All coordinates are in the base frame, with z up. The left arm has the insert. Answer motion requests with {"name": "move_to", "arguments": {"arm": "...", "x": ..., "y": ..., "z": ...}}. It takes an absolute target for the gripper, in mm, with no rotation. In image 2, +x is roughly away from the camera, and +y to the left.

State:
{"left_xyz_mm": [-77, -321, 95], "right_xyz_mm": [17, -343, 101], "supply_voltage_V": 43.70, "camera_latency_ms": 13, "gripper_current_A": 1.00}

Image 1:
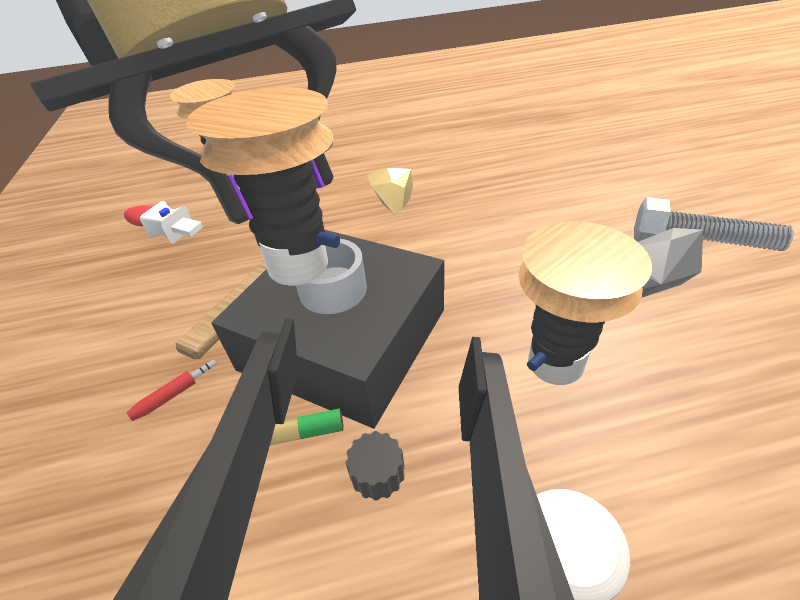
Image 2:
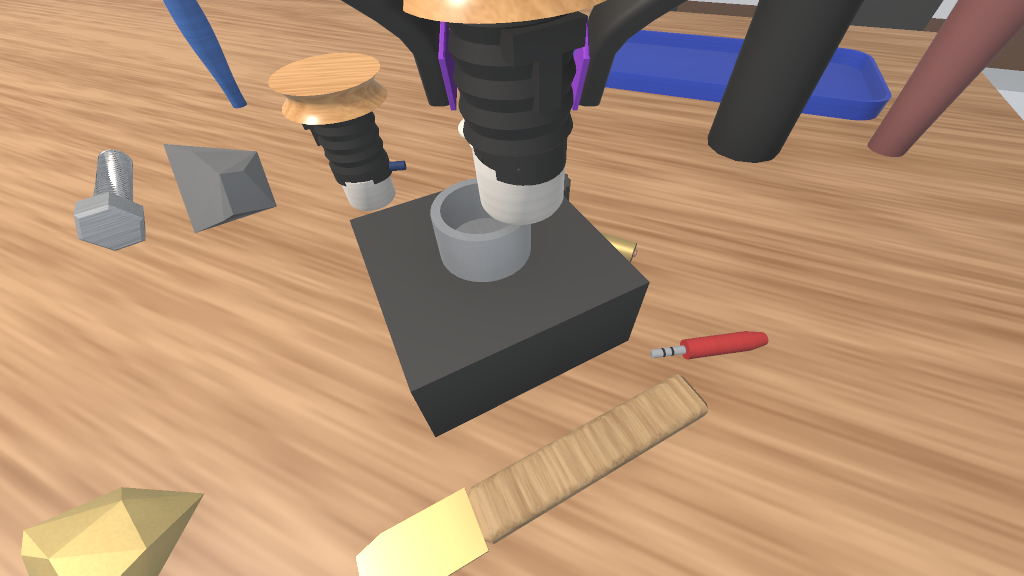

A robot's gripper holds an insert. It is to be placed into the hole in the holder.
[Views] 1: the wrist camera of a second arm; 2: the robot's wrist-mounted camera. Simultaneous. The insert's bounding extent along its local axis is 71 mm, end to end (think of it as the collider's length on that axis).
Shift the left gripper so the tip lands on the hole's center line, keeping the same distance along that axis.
{"name": "move_to", "arguments": {"arm": "left", "x": -76, "y": -307, "z": 95}}
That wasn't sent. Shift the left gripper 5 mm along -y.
{"name": "move_to", "arguments": {"arm": "left", "x": -77, "y": -326, "z": 95}}
